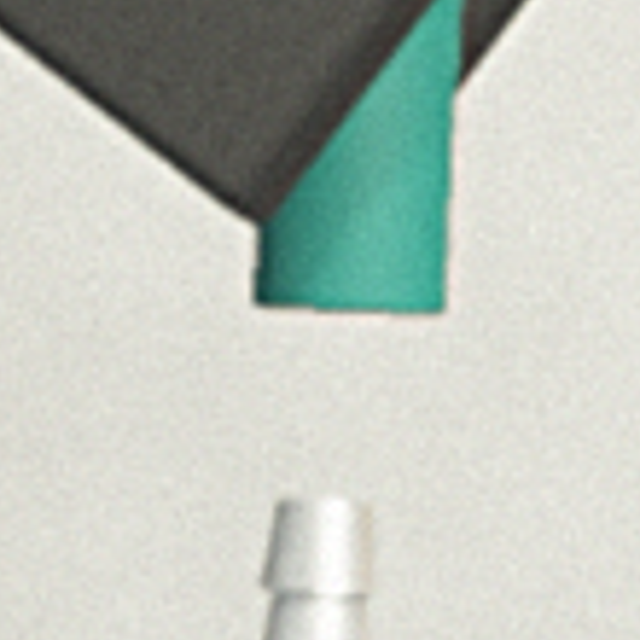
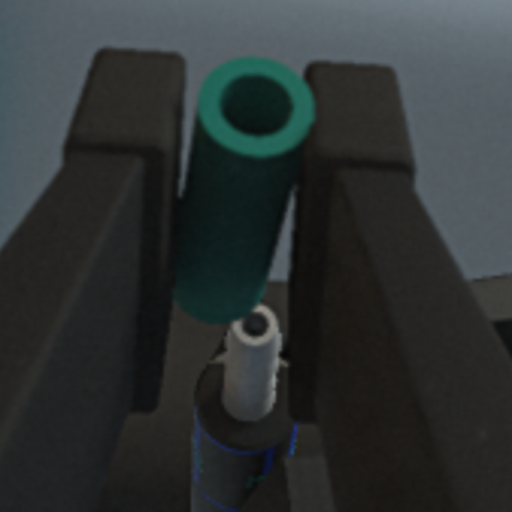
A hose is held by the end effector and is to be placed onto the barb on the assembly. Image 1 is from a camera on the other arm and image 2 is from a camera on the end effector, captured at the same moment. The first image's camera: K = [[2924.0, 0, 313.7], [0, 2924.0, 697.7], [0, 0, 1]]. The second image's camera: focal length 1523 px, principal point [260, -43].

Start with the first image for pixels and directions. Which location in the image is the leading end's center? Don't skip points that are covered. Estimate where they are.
[348, 312]

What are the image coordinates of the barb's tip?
[324, 499]

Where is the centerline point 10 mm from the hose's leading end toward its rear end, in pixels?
[356, 122]

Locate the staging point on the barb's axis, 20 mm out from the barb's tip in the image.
[346, 111]

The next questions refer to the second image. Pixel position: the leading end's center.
[216, 280]

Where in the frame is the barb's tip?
[255, 324]

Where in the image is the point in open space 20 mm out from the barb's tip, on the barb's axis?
[263, 237]

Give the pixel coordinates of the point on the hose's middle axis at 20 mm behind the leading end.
[238, 185]

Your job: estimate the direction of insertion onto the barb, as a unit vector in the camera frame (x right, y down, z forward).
[-0.04, 0.63, 0.78]

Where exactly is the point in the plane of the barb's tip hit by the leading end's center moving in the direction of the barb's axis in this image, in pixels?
[214, 321]

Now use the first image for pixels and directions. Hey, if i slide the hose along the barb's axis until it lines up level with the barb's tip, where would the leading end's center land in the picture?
[337, 500]

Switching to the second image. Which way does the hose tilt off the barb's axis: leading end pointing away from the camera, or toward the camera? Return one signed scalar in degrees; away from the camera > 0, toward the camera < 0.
0.2

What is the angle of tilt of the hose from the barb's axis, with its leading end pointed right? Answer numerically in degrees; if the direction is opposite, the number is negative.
-4.7

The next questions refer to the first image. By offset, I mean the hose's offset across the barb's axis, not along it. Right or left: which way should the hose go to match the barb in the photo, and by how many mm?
Left, 1 mm
